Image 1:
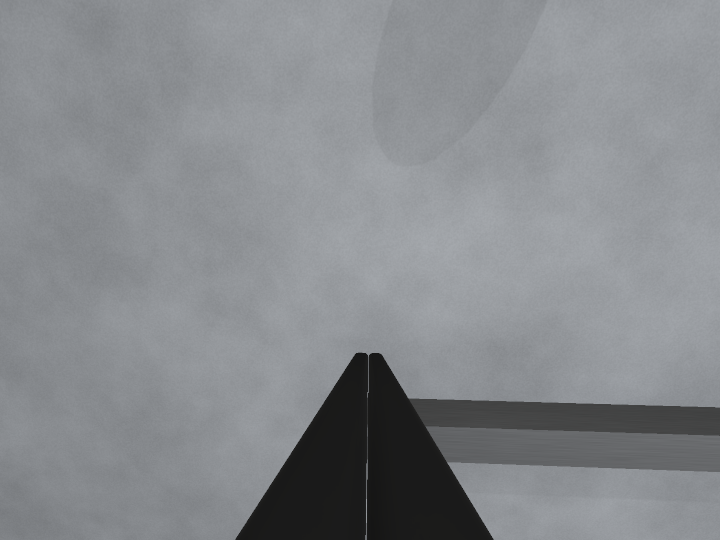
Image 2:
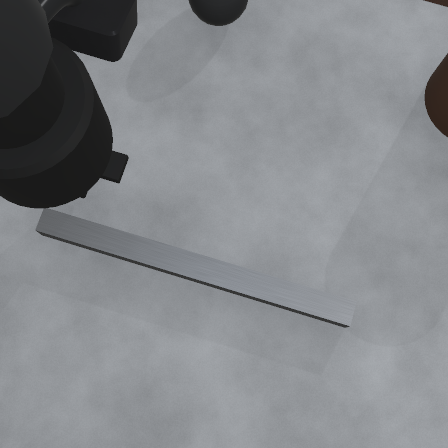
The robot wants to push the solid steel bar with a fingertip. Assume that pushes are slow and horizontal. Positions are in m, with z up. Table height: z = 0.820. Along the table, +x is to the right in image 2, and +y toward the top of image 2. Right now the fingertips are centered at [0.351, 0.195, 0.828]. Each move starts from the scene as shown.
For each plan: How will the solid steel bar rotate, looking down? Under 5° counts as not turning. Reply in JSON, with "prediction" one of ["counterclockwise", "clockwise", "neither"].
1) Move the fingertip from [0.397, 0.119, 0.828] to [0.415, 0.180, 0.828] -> {"prediction": "clockwise"}
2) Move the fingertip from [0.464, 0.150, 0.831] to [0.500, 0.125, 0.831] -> {"prediction": "neither"}
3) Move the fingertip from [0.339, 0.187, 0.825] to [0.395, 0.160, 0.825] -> {"prediction": "neither"}
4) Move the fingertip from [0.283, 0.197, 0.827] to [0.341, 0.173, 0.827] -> {"prediction": "neither"}
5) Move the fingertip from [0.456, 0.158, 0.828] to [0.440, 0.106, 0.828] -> {"prediction": "clockwise"}
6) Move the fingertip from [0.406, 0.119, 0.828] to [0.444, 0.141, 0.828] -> {"prediction": "neither"}
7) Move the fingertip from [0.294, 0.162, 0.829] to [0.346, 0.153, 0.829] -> {"prediction": "neither"}
